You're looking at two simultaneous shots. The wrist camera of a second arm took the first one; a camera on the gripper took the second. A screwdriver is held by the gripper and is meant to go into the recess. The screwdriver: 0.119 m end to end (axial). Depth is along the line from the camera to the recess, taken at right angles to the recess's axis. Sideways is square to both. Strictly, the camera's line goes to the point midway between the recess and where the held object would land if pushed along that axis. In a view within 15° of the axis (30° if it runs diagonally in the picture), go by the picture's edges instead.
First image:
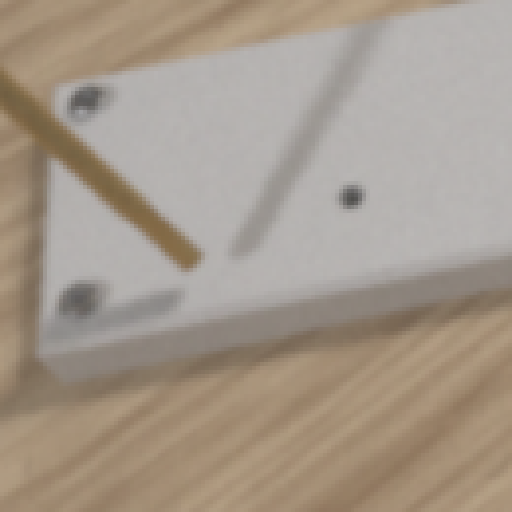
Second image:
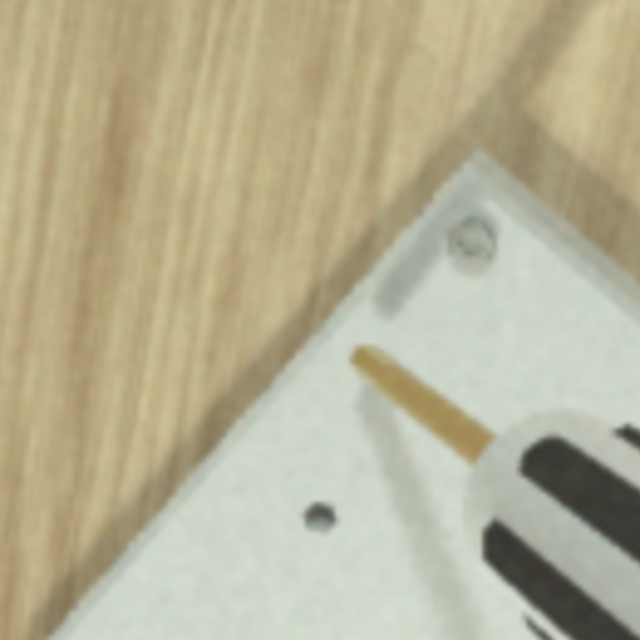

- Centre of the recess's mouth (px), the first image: (351, 196)
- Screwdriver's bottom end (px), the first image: (193, 261)
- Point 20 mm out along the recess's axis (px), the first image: (304, 104)
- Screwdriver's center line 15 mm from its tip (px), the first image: (104, 181)
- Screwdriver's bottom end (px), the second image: (364, 359)
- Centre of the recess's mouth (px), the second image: (319, 517)
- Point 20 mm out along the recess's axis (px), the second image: (275, 600)
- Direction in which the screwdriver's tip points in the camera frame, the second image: [-0.45, -0.14, 0.88]
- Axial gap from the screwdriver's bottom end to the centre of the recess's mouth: 4.6 mm
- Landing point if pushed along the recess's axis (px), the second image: (373, 345)
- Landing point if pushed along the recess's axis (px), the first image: (207, 279)
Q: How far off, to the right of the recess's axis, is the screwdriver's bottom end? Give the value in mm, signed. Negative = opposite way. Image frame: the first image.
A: -19.7
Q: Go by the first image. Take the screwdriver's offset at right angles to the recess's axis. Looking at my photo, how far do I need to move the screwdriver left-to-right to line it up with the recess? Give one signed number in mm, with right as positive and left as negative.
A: +19.7 mm
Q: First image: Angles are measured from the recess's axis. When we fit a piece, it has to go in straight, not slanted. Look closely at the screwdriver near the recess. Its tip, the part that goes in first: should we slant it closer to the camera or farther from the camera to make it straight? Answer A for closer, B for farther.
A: B
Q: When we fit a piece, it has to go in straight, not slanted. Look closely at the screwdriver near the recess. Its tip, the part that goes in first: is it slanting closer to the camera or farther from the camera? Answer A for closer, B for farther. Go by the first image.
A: A
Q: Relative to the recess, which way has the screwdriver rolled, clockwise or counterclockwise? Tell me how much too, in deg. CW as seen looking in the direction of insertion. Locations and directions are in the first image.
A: Can't tell exactly from this view: somewhere between 17° clockwise and 17° counterclockwise. A closer look or another angle would help.
